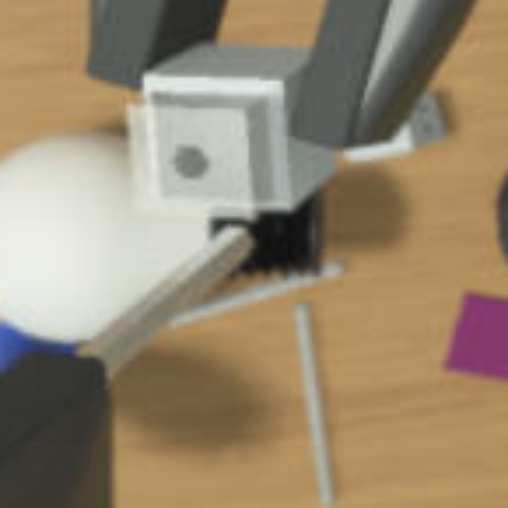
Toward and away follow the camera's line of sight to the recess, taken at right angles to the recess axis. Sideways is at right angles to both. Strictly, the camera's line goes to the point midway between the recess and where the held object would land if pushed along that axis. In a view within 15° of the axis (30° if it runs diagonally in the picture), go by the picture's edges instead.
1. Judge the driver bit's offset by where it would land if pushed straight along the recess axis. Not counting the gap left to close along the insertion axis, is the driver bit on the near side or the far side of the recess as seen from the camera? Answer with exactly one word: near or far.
near

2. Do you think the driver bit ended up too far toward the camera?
Yes

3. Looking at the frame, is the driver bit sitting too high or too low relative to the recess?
Too low
